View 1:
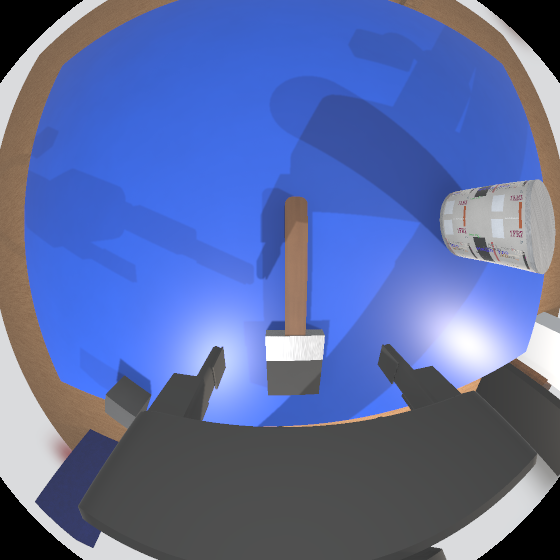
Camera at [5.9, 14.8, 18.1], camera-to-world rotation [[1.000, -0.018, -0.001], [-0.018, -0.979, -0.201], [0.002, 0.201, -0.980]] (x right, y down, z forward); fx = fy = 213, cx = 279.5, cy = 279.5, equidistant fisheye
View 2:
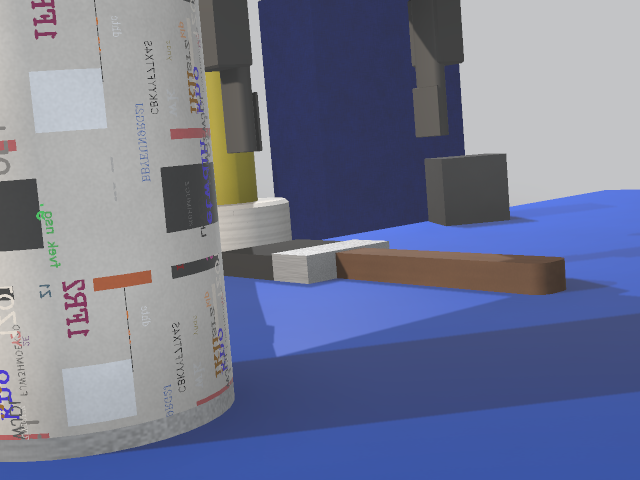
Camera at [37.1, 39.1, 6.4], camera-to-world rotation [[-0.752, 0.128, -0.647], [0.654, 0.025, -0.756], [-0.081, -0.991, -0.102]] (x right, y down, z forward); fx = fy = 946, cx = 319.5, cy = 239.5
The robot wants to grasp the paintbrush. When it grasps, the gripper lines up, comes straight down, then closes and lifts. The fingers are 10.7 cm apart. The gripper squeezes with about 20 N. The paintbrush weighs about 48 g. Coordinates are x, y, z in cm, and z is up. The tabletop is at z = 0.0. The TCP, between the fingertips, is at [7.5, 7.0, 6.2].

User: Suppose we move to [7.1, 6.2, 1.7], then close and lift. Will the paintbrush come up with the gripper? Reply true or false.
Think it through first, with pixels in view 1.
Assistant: Open fingertips: [232, 337] and [353, 337]
Their height above the table: 1.7 cm
Way in: clear.
Between the pads: nothing. They close 0.4 cm short of it.
Answer: false

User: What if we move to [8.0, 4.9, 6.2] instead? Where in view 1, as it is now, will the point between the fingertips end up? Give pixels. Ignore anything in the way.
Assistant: [310, 383]

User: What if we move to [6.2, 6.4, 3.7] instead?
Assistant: [285, 349]

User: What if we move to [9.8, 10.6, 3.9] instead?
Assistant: [335, 296]

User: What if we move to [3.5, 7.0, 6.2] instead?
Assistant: [244, 359]

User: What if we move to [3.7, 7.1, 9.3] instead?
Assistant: [238, 388]

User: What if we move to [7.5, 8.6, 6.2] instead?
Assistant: [306, 338]

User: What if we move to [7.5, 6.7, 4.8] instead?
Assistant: [303, 352]
